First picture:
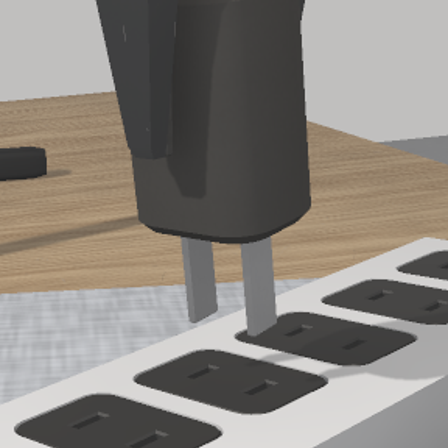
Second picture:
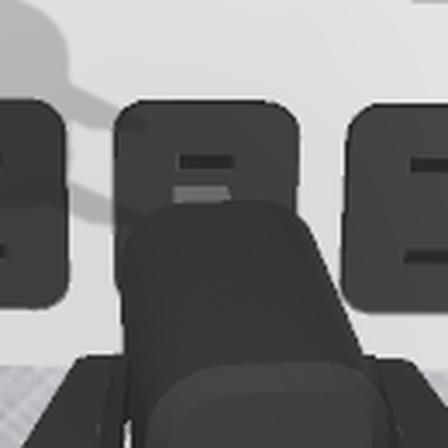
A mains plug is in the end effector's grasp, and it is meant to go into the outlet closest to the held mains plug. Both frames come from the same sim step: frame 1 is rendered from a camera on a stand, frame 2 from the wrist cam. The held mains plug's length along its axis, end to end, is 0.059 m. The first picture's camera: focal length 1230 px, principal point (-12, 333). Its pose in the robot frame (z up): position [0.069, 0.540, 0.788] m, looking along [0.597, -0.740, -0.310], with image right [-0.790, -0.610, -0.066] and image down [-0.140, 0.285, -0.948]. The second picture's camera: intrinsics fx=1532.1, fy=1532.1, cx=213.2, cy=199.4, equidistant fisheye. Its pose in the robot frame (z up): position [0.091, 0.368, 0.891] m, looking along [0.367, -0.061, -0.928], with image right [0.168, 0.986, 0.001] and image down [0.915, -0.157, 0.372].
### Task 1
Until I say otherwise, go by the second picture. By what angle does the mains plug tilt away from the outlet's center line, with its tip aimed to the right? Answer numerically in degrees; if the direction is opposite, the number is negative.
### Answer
-6

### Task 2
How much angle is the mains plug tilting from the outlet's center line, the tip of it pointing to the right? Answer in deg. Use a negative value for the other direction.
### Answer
-6

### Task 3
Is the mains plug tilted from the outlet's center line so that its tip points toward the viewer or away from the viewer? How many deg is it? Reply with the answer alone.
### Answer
0°

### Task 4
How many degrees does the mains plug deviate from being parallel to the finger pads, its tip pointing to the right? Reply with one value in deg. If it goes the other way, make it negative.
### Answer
-6
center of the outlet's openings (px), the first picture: (229, 379)
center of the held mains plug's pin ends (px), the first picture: (232, 323)
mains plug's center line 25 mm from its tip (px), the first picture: (220, 186)
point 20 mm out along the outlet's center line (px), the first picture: (228, 269)
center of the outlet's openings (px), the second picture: (205, 209)
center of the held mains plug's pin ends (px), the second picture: (199, 239)
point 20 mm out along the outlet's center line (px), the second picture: (204, 275)
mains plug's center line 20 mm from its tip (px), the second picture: (218, 312)
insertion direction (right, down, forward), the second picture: [0.00, -0.37, 0.93]
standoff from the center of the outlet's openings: 10 mm
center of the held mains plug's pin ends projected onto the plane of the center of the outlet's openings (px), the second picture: (199, 208)
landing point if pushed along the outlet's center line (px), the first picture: (232, 378)

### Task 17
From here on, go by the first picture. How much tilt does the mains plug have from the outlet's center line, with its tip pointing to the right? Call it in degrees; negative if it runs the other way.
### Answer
4

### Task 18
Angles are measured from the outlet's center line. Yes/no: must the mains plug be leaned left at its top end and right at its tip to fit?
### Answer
no
